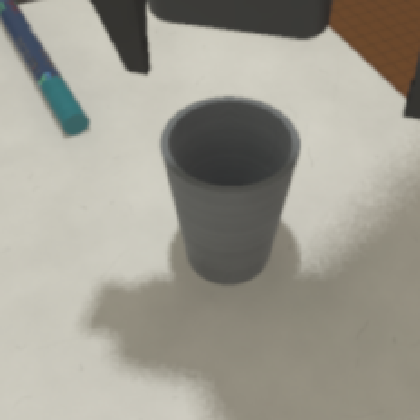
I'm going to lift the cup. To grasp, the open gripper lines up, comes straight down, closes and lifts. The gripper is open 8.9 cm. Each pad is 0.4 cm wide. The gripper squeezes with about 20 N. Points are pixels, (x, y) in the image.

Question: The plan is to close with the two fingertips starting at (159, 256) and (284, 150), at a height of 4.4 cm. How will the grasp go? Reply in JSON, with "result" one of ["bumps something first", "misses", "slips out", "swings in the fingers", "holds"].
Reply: {"result": "holds"}
